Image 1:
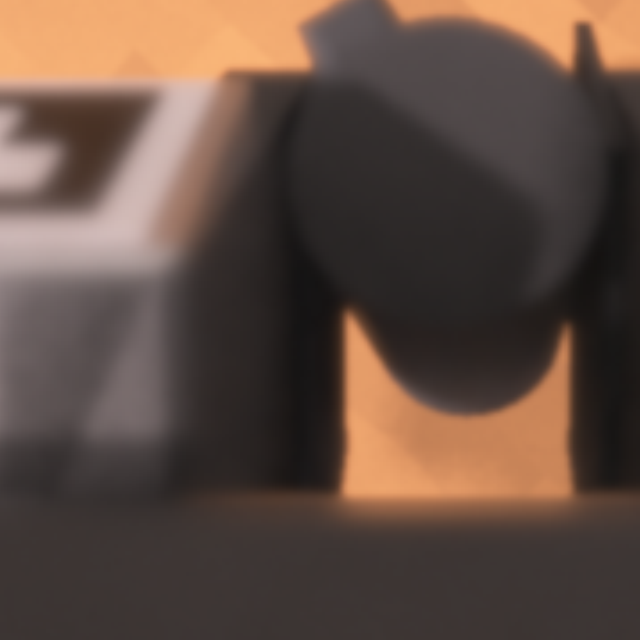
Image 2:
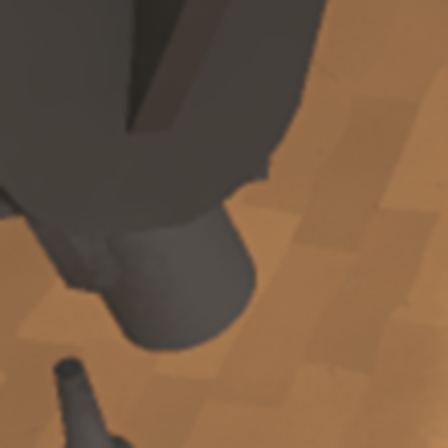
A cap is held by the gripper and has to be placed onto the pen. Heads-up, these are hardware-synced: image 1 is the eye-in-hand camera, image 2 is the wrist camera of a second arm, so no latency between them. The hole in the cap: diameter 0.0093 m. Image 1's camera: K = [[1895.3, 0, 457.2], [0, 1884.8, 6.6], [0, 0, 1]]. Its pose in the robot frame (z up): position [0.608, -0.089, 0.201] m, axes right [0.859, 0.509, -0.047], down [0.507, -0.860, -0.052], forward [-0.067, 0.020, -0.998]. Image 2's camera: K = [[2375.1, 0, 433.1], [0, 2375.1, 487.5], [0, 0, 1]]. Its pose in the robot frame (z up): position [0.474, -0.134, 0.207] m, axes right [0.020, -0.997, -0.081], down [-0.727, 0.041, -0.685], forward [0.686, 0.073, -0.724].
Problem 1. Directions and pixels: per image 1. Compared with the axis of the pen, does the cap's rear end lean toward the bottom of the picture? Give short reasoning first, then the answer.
Leading end at (468, 319)
30 mm back along its center line: (456, 240)
If it were straight, that would be at (439, 395)
The difference has a component of 153.8 px toward the top of the picture
At about 22.37 px/mm, that's 153.8 / 22.37 = 6.9 mm
Its rear end leans asin(6.9 / 30) = 13° that way, so its leading end points toward the bottom of the picture
Answer: No
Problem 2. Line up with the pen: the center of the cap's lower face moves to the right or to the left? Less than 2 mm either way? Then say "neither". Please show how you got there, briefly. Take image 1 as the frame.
Leading end at (468, 319), pen at (460, 142)
Gap along the axis ≈ 1.4 mm
Pushed straight on, it lands at (468, 317)
Its miss has a component of 9.0 px to the right
Scale that way ≈ 16.34 px/mm
Offset = 9.0 / 16.34 = 0.6 mm
Answer: neither
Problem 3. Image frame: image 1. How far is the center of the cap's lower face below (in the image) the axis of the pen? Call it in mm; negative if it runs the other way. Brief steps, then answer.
Leading end at (468, 319), pen at (460, 142)
Gap along the axis ≈ 1.4 mm
Pushed straight on, it lands at (468, 317)
Its miss has a component of 174.2 px toward the bottom of the picture
Scale that way ≈ 16.34 px/mm
Offset = 174.2 / 16.34 = 10.7 mm
Answer: 10.7
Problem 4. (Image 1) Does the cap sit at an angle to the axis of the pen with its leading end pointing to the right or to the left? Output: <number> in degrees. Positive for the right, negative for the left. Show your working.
Leading end at (468, 319)
30 mm back along its center line: (456, 240)
If it were straight, that would be at (439, 395)
The difference has a component of 16.2 px to the right
At about 22.3 px/mm, that's 16.2 / 22.3 = 0.7 mm
Its rear end leans asin(0.7 / 30) = 1° that way, so its leading end points to the left
Answer: -1
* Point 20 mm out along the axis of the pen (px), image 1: (441, 150)
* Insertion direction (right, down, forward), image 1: [0.05, 0.05, 1.00]
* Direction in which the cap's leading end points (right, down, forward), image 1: [0.02, 0.28, 0.96]
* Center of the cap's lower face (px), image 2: (188, 297)
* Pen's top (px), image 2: (68, 367)
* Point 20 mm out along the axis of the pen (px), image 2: (13, 162)
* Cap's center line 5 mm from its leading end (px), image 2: (163, 254)
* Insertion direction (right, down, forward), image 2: [0.08, 0.69, 0.72]
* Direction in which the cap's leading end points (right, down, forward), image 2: [0.29, 0.59, 0.75]
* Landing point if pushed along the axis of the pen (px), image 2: (190, 310)
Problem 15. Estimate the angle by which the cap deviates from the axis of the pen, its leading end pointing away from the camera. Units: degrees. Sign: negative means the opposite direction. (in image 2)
2
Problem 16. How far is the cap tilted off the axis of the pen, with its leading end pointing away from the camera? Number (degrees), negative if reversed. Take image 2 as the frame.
2
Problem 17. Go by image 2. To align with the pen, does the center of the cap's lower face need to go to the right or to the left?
Left
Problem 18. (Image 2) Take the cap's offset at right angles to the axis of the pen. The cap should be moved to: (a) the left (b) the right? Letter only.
a
